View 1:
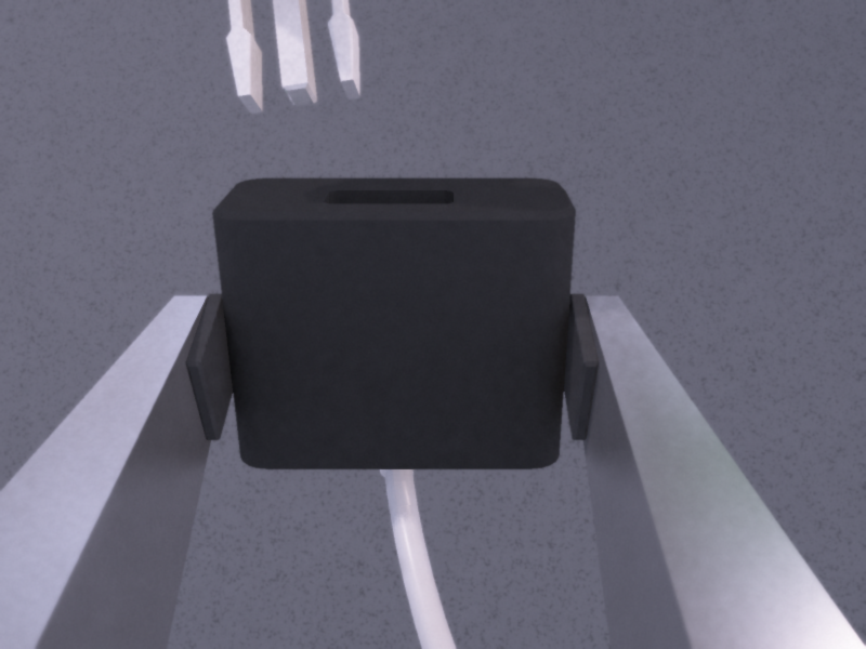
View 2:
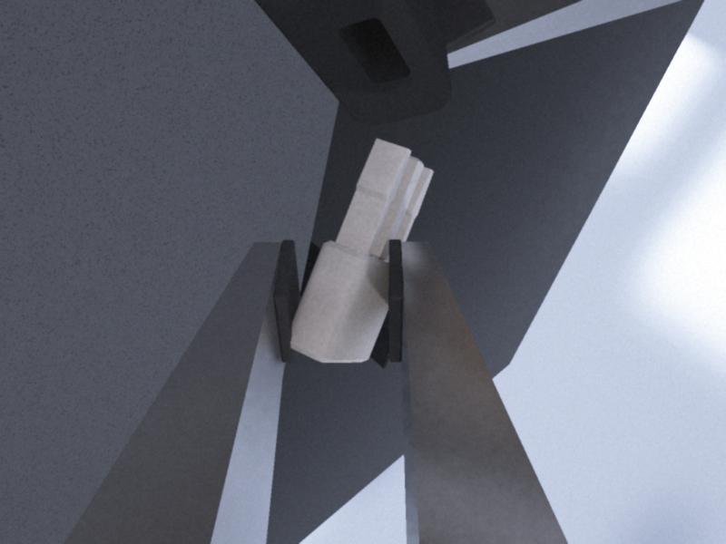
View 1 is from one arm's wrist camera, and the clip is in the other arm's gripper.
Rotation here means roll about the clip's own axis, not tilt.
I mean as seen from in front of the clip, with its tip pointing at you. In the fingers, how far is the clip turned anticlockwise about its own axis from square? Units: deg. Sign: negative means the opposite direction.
-22
